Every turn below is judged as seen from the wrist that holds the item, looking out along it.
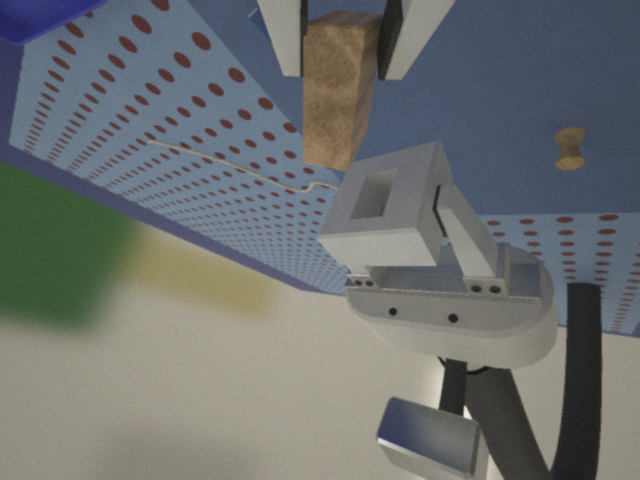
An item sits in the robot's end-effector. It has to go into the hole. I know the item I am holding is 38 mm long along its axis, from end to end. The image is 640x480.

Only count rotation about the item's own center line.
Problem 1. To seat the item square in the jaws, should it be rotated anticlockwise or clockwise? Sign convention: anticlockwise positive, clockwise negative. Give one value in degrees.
20

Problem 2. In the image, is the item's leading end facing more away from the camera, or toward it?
Away

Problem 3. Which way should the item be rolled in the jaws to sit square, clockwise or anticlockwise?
Anticlockwise
